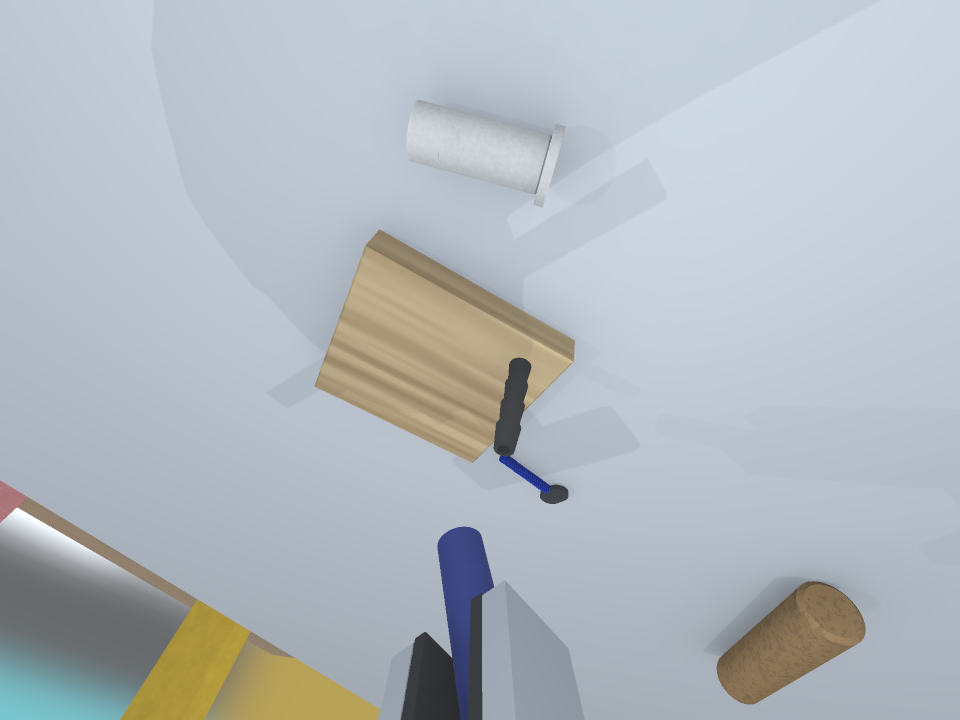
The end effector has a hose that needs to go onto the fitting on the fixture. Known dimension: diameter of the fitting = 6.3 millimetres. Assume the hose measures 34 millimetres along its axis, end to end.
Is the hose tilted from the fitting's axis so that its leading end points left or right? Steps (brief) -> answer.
Leading end at (459, 541)
10 mm back along its center line: (468, 586)
If it were straight, that would be at (447, 593)
The difference has a component of 19.1 px right
At about 5.4 px/mm, that's 19.1 / 5.4 = 3.5 mm
Its rear end leans asin(3.5 / 10) = 20° that way, so its leading end points left
So: Left

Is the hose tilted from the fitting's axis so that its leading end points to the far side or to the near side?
Far side

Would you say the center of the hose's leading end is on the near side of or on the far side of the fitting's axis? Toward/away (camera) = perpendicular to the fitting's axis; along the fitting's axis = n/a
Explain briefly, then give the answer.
Leading end at (459, 541), fitting at (503, 449)
Gap along the axis ≈ 21.0 mm
Pushed straight on, it lands at (479, 457)
Its miss has a component of 13.2 px to the far side
Scale that way ≈ 2.53 px/mm
Offset = 13.2 / 2.53 = 5.2 mm
So: Far side
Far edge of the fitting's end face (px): (502, 455)
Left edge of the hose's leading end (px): (437, 543)
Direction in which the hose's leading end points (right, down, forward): [-0.20, -0.46, 0.87]
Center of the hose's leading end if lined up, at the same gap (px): (487, 536)
